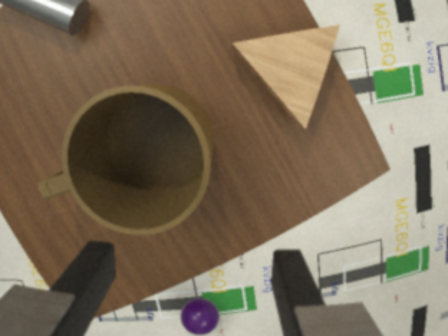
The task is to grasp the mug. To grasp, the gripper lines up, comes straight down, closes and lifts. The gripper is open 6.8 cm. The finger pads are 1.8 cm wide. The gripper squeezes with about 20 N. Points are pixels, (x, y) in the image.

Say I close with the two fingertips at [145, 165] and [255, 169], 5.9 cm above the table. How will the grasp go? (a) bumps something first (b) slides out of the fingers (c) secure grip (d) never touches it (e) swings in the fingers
c
